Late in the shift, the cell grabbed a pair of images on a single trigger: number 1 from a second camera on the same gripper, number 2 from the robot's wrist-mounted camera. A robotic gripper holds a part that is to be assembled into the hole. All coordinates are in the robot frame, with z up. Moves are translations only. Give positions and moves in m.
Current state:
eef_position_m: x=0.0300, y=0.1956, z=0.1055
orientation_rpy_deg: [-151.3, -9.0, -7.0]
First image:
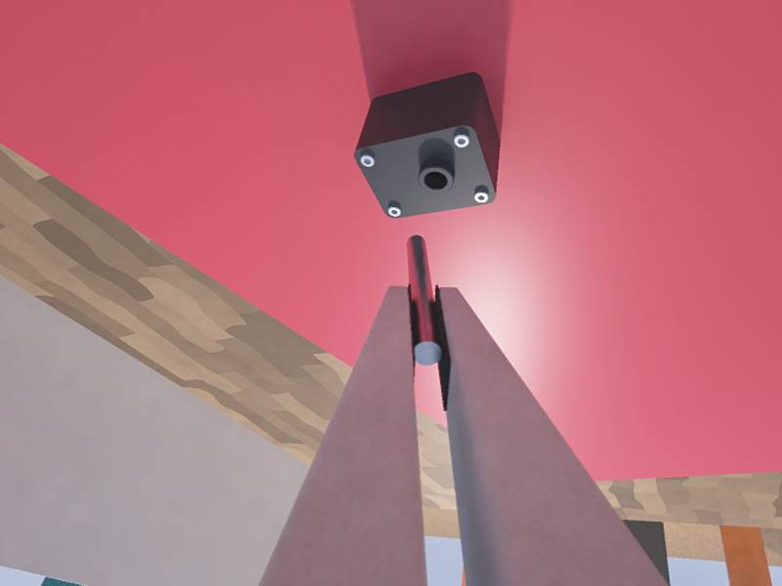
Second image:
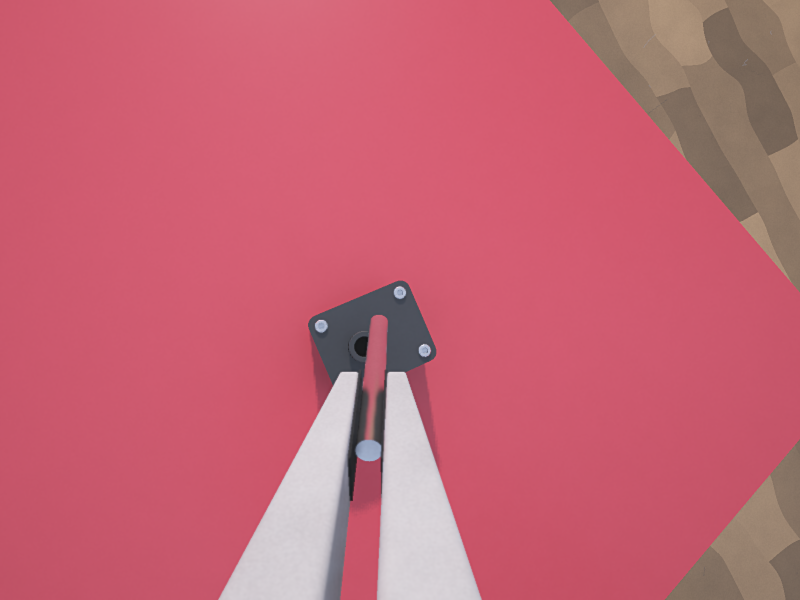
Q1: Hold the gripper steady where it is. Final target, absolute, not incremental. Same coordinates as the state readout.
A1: x=0.0300, y=0.1956, z=0.1055
